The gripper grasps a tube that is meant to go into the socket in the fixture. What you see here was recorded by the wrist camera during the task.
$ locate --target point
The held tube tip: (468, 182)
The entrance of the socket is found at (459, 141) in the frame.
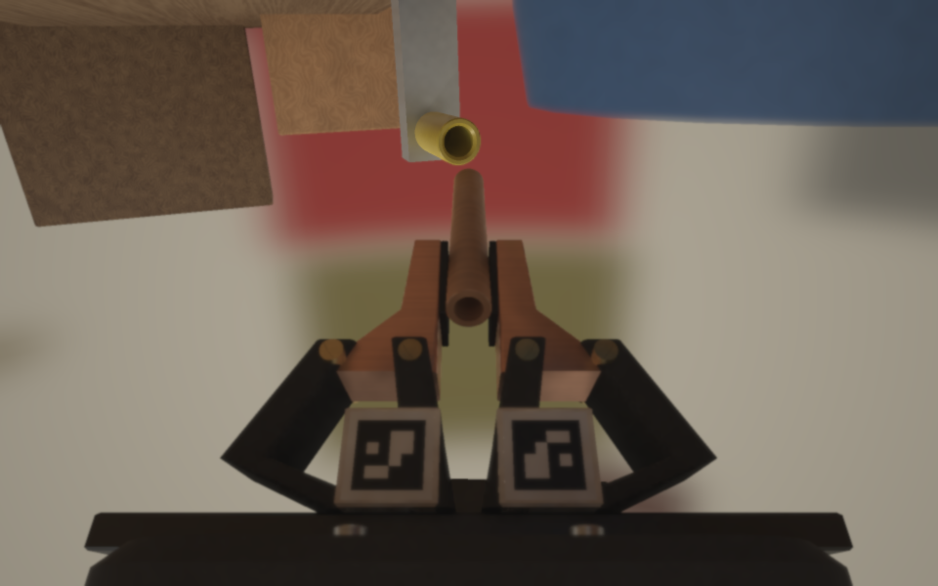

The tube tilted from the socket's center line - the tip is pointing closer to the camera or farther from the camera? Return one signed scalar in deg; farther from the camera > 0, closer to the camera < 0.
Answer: 12

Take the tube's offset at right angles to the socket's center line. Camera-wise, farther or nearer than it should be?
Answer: Farther

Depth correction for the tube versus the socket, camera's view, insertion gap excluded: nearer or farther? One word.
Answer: nearer

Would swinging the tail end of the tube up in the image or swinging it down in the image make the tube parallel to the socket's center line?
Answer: Up

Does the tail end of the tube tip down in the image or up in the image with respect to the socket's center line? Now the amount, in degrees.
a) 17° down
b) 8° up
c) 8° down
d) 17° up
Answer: a

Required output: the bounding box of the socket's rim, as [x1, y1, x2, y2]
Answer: [444, 125, 473, 157]

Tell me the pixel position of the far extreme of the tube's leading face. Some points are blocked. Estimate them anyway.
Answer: (481, 189)

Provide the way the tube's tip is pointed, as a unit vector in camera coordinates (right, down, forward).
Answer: [0.00, -0.54, 0.84]

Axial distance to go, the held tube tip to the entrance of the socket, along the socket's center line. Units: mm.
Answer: 9.7 mm

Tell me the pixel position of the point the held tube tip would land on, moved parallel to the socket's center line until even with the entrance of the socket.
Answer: (459, 177)

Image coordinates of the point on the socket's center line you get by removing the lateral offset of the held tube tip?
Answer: (469, 145)
